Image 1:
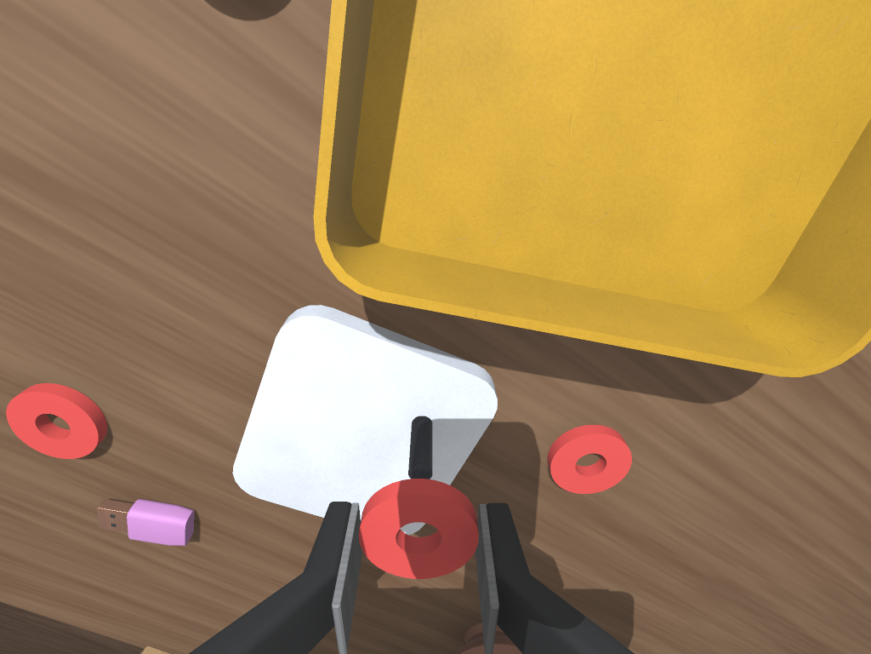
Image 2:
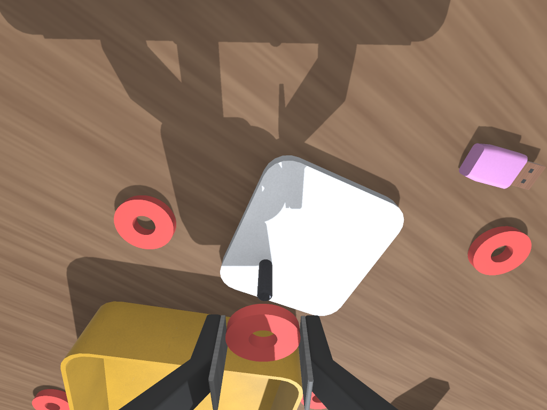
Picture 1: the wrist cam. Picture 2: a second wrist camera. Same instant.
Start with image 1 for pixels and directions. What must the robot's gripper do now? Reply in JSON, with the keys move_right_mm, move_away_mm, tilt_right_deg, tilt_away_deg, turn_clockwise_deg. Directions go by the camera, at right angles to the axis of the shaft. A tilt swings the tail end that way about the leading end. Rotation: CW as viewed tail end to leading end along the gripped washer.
{"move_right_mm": -0.1, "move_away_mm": 0.8, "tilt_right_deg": 0, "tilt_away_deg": 2, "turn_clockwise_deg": 0}
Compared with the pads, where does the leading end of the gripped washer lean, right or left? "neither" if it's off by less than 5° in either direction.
neither
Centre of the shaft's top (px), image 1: (420, 475)
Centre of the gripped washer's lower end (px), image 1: (419, 521)
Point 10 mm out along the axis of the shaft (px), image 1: (419, 503)
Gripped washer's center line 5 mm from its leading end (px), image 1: (418, 538)
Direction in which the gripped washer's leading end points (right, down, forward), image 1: [0.00, -0.42, 0.91]
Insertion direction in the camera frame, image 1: [0.00, -0.46, 0.89]
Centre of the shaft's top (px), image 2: (264, 296)
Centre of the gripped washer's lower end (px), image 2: (263, 328)
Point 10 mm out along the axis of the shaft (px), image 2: (264, 314)
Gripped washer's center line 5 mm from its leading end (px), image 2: (263, 339)
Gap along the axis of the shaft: 16 mm
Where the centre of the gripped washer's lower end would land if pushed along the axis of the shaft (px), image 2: (264, 298)
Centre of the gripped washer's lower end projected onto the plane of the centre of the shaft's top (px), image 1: (420, 473)
